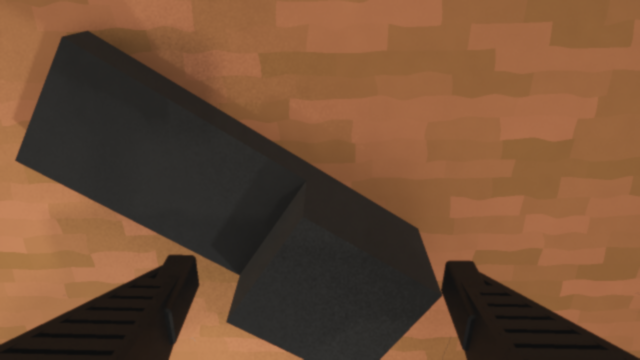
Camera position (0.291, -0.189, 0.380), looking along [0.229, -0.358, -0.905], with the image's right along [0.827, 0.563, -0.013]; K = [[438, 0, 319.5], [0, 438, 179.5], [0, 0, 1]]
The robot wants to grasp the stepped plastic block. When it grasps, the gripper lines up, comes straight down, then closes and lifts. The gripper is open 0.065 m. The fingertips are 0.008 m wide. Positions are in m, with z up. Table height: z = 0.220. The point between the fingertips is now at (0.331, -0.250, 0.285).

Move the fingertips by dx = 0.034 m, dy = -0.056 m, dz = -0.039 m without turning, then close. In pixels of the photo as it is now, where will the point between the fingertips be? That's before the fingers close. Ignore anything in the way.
(311, 344)

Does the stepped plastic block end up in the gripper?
No.

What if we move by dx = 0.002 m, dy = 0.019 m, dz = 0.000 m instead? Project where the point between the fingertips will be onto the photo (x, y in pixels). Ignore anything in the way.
(371, 225)

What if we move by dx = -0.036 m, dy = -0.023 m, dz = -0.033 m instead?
(194, 207)

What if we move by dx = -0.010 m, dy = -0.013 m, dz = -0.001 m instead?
(261, 285)

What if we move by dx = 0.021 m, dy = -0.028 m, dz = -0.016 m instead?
(325, 327)

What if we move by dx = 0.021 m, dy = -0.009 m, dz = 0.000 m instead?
(363, 329)

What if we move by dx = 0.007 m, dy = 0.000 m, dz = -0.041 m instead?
(337, 210)
